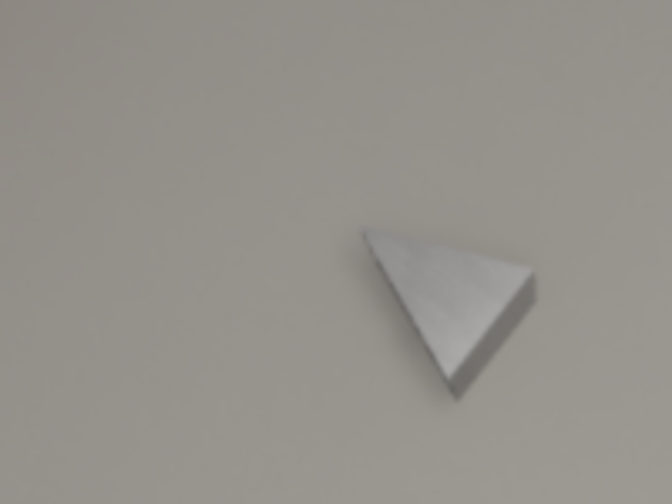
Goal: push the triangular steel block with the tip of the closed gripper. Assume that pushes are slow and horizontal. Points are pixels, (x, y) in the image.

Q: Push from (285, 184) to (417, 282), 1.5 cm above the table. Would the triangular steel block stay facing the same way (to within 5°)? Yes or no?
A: Yes
